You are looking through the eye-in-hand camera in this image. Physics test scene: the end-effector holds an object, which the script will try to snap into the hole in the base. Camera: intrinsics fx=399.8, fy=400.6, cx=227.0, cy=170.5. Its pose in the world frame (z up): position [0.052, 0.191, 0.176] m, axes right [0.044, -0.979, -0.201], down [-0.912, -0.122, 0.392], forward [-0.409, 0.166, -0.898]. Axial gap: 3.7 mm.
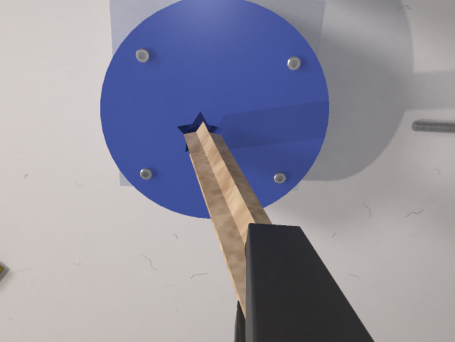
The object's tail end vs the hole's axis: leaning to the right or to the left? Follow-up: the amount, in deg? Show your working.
Tip at (201, 139)
50 mm back along its center line: (232, 209)
If it were straight, that would be at (200, 208)
The difference has a component of 32.1 px to the right
At about 3.97 px/mm, that's 32.1 / 3.97 = 8.1 mm
Its tail end leans asin(8.1 / 50) = 9° that way, so its tip points to the left
So: Right, 9 degrees

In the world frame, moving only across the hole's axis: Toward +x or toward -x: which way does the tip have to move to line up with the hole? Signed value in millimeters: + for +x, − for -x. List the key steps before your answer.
Move to the right ≈ -0.8 mm, along [0.00, -0.97, -0.25]
Move further from the camera ≈ -0.8 mm, along [-1.00, 0.01, 0.00]
x: -0.8 × 0.0 + -0.8 × -1.0 = 0.8 mm
So: +0.8

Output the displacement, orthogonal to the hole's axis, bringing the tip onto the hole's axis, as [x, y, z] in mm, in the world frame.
[0.8, 0.7, 0.2]

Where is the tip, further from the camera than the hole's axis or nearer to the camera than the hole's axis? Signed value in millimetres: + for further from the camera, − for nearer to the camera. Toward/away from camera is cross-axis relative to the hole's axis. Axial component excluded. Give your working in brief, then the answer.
Tip at (201, 139), hole at (199, 134)
Gap along the axis ≈ 3.7 mm
Pushed straight in, it lands at (201, 136)
Its miss has a component of 2.0 px further from the camera
Scale that way ≈ 2.55 px/mm
Offset = 2.0 / 2.55 = 0.8 mm
So: +0.8

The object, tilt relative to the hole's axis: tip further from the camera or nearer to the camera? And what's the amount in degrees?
0 degrees

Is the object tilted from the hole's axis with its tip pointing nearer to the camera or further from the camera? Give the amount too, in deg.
0 degrees

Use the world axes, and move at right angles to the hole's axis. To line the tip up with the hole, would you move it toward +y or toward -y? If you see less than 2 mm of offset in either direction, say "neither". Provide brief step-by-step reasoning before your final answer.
Move to the right ≈ -0.8 mm, along [0.00, -0.97, -0.25]
Move further from the camera ≈ -0.8 mm, along [-1.00, 0.01, 0.00]
y: -0.8 × -0.97 + -0.8 × 0.01 = 0.8 mm
So: neither

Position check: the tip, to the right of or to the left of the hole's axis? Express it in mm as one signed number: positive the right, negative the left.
+0.8

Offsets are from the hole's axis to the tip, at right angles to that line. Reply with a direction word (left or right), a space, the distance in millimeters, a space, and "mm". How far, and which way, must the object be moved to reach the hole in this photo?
left 0.8 mm

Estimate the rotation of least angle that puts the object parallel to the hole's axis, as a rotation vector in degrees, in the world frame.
[-9, 1, 0]
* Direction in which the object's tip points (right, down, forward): [-0.21, -0.42, 0.88]
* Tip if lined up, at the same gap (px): (199, 137)
